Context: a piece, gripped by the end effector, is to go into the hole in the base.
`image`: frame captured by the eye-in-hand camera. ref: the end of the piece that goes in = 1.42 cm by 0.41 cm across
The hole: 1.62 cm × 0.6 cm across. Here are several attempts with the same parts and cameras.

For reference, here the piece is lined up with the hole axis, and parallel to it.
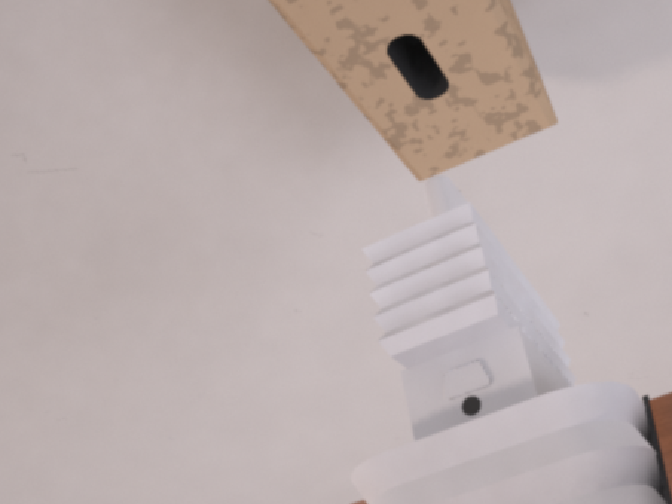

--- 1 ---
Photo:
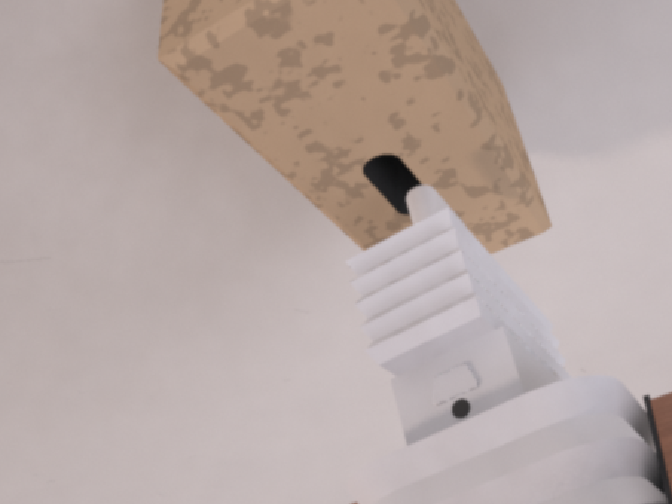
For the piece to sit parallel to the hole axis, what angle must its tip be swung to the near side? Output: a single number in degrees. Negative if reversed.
1
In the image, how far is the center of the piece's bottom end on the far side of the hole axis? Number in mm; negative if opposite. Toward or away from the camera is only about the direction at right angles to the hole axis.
-1.4
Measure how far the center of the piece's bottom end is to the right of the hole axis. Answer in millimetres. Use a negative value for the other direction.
4.5
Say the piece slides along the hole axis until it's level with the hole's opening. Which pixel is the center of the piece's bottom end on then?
[427, 173]
